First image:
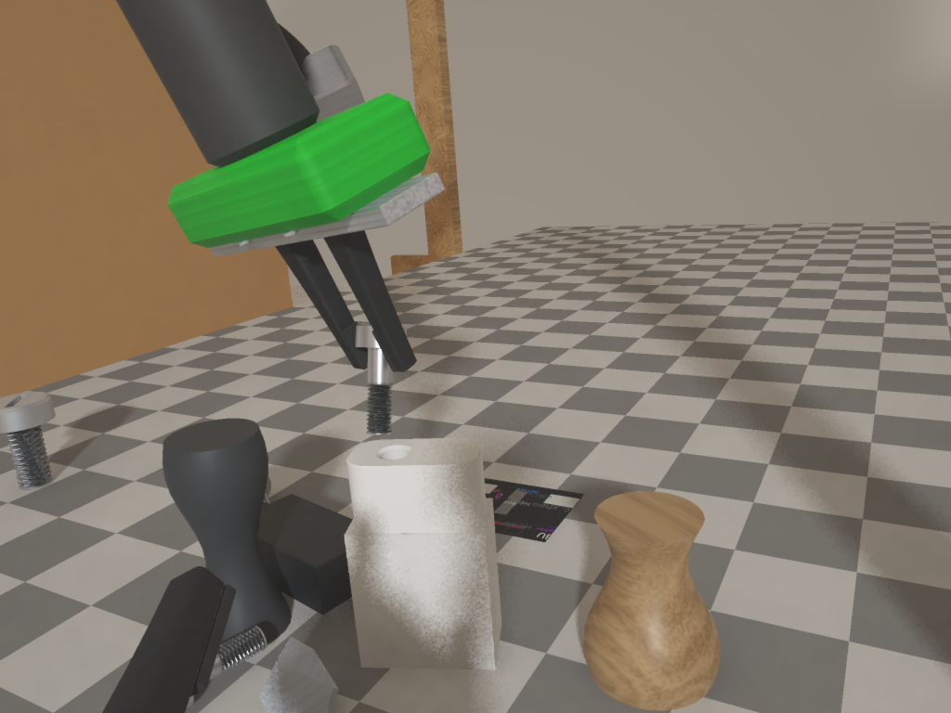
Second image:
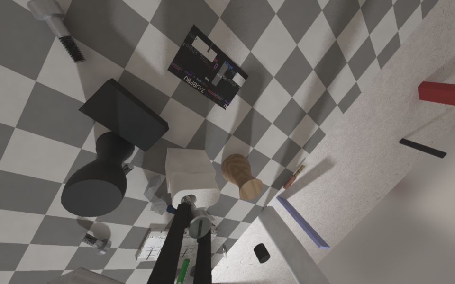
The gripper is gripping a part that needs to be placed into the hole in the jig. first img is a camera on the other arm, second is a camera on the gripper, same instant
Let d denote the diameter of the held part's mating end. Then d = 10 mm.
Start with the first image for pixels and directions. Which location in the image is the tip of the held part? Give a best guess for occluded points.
(379, 433)

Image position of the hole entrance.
(394, 452)

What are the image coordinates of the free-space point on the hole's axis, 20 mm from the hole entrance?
(388, 401)

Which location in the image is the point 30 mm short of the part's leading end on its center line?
(380, 353)

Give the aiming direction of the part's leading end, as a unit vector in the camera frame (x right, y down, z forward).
[-0.02, 1.00, 0.01]

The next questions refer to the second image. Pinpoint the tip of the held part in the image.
(185, 200)

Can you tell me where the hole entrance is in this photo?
(190, 199)

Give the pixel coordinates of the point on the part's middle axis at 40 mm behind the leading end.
(199, 227)

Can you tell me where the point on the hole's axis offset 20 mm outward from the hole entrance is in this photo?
(194, 215)

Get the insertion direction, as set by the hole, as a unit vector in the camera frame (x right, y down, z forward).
[-0.37, -0.44, 0.82]

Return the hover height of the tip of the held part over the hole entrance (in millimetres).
5.5 mm

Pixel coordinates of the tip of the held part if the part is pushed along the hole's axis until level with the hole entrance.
(184, 196)

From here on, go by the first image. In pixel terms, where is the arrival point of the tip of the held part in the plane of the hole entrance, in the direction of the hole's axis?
(380, 447)

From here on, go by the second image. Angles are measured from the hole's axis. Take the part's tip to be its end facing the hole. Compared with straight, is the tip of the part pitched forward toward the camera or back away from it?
The tip is pitched back away from the camera.

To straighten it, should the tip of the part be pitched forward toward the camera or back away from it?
The tip should be pitched forward toward the camera.

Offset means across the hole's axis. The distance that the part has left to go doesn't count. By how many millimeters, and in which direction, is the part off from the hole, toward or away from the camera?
7.0 mm toward the camera

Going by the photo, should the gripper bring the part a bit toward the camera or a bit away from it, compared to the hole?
A bit away from the camera, 7.0 mm.

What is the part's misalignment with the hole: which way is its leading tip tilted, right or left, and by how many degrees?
Left, 8 degrees

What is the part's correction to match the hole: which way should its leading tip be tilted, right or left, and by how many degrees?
Right, 8 degrees

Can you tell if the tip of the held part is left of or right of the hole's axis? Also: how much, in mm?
Left, 4.4 mm

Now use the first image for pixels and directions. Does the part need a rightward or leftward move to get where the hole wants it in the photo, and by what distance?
Rightward, 4.9 mm

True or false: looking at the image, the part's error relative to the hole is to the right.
False

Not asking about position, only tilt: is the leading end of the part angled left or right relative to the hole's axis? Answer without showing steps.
Left

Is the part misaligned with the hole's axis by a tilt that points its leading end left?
Yes
